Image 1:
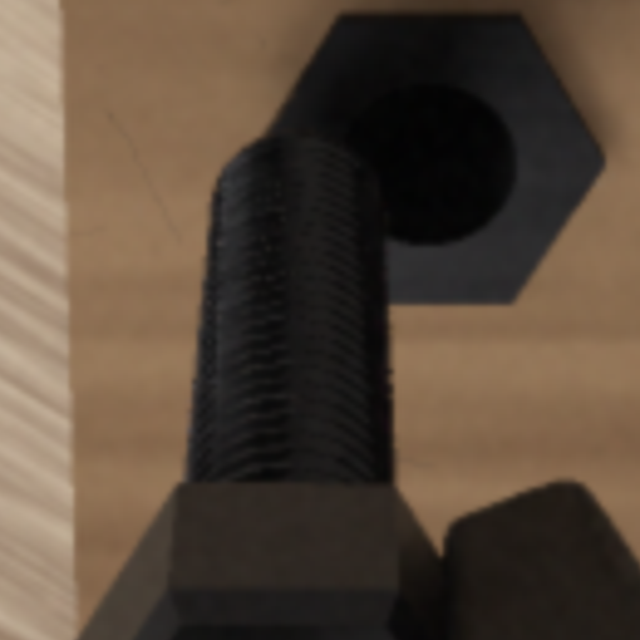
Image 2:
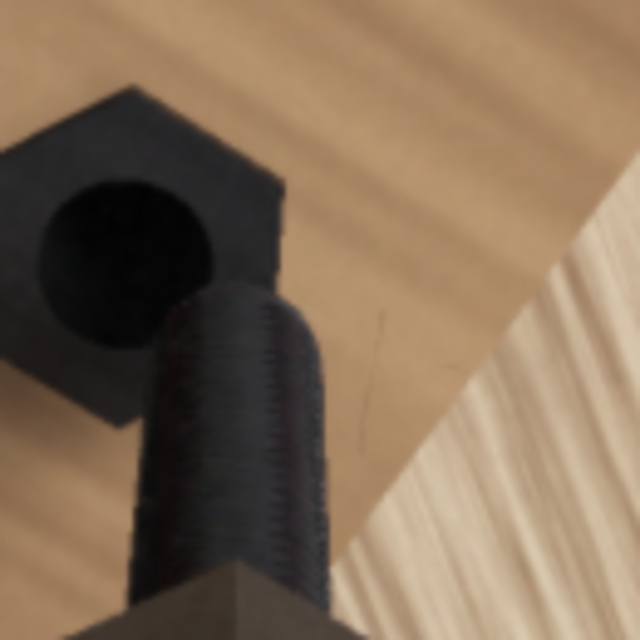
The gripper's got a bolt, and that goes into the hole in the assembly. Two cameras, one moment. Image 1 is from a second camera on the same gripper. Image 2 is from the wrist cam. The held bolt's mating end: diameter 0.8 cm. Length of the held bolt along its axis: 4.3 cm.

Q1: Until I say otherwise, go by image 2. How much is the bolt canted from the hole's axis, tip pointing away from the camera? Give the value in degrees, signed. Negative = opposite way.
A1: -1
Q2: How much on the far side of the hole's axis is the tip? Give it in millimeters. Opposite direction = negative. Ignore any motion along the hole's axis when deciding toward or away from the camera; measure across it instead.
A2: 2.7
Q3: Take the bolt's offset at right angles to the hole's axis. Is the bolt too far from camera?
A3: Yes
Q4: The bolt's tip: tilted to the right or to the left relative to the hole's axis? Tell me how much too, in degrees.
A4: 0 deg
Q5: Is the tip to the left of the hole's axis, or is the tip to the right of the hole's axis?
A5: right
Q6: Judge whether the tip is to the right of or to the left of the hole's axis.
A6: right
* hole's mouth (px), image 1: [428, 165]
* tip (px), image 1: [297, 207]
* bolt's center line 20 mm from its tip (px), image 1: [291, 423]
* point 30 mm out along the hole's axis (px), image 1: [463, 504]
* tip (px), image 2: [235, 362]
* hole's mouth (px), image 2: [125, 265]
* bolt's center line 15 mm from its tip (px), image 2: [231, 500]
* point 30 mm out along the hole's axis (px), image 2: [89, 530]
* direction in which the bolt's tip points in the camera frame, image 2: [0.04, -0.49, 0.87]
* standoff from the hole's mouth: 4.2 mm
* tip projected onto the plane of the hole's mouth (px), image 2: [236, 330]
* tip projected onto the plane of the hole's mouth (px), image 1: [296, 168]
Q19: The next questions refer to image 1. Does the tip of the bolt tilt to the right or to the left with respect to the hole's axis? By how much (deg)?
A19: 1 deg right
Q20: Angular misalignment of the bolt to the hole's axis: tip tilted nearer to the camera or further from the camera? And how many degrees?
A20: 1 deg further
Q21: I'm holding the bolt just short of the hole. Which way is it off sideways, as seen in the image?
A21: Left.
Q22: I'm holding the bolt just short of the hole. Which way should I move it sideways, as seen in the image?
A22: Right.
